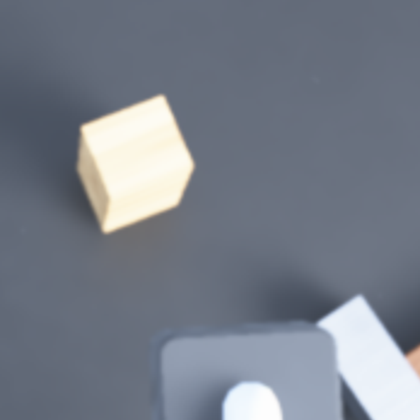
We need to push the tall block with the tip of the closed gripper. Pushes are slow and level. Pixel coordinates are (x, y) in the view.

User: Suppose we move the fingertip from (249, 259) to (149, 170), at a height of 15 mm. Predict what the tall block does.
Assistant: It slides, and turns counterclockwise by about 20° (seen from above).
